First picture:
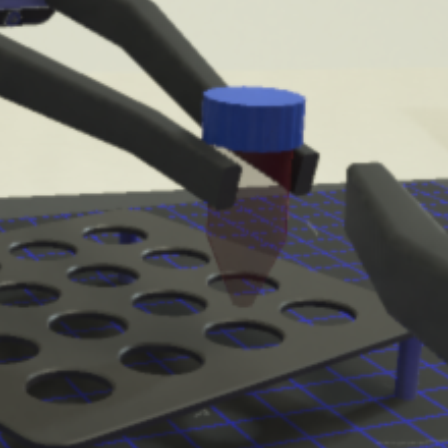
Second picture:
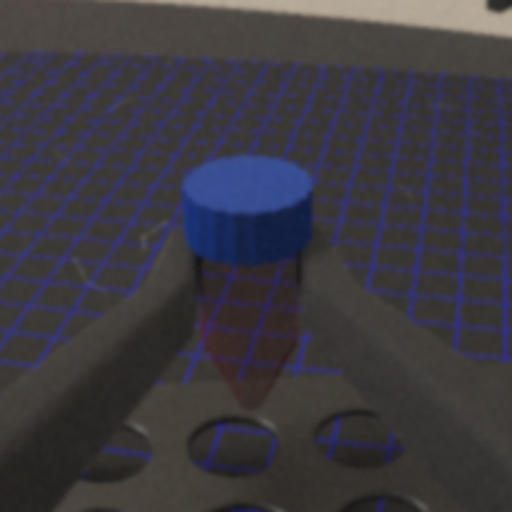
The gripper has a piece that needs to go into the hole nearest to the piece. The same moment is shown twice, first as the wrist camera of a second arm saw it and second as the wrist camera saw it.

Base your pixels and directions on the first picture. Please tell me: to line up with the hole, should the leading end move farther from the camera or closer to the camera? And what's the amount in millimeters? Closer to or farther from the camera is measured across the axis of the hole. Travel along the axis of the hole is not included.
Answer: Farther, 3.9 mm
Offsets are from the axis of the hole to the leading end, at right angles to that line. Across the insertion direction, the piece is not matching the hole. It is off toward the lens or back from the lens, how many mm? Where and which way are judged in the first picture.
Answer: Toward the lens, 3.9 mm.
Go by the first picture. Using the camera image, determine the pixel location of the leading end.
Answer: (242, 304)
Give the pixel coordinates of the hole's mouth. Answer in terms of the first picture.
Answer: (243, 333)
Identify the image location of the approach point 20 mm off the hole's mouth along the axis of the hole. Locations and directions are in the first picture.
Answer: (249, 242)
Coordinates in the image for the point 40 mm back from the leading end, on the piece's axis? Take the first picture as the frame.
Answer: (253, 113)
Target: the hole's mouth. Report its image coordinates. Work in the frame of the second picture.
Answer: (234, 444)
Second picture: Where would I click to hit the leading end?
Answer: (251, 402)
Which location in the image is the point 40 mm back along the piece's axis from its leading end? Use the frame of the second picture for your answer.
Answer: (247, 203)
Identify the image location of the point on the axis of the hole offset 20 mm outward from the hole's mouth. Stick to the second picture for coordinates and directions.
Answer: (231, 356)
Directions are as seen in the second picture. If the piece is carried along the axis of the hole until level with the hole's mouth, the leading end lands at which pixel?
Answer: (251, 435)
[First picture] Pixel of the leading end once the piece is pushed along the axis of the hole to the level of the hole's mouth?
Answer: (240, 339)
